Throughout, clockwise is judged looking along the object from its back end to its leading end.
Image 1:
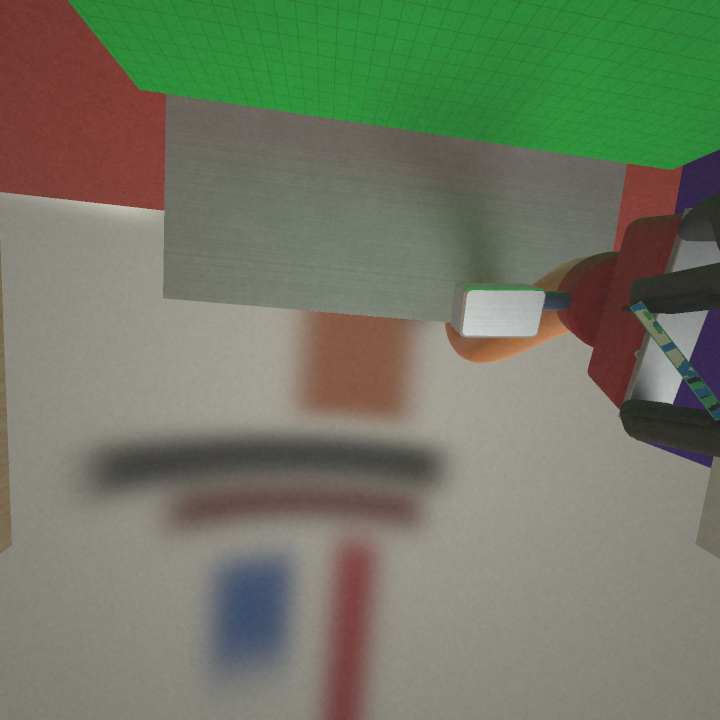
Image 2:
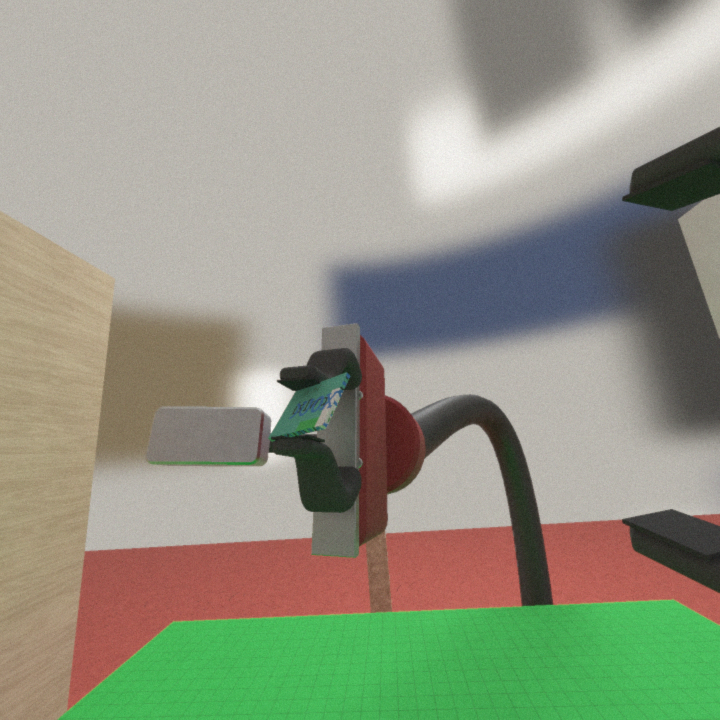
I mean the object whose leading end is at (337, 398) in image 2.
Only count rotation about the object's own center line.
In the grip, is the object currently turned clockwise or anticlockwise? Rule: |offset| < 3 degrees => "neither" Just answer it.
anticlockwise
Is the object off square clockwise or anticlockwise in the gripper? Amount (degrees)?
anticlockwise, 29 degrees
